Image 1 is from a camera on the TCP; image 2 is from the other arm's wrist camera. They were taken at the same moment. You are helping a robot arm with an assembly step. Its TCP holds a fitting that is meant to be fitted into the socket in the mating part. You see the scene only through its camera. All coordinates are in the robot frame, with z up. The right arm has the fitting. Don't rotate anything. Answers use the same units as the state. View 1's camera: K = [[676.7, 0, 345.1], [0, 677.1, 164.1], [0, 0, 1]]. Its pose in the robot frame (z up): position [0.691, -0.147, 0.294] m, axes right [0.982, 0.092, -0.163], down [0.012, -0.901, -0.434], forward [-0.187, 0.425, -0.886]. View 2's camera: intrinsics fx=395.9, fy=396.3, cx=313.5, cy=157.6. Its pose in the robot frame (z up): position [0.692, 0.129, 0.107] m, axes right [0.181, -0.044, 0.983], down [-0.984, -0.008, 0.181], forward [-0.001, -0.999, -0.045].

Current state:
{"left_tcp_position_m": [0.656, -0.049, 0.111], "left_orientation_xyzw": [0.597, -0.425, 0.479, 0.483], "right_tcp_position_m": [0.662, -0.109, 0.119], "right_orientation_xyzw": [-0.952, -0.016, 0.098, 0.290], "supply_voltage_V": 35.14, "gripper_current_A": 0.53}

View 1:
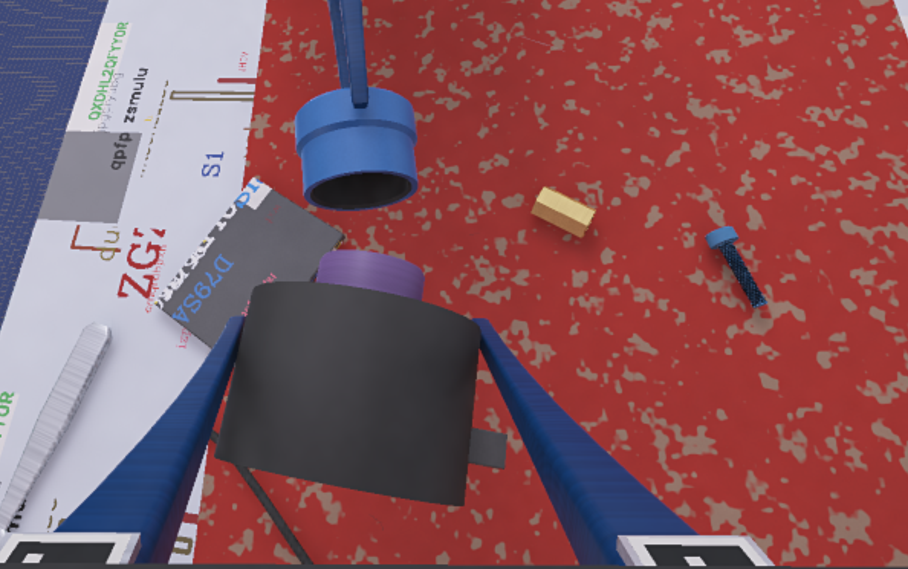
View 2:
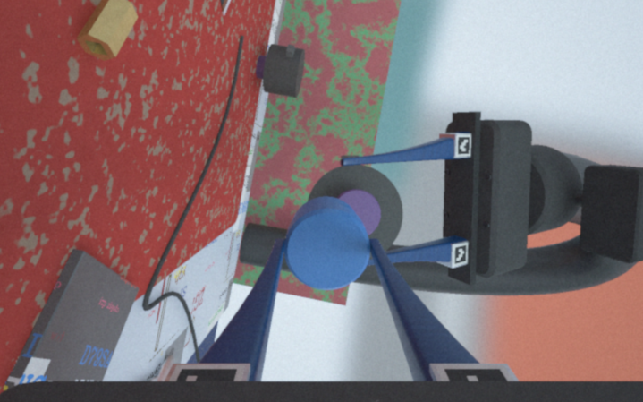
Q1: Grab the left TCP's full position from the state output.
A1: [0.656, -0.049, 0.111]
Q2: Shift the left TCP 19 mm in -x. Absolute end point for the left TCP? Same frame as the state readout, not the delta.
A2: [0.637, -0.049, 0.111]
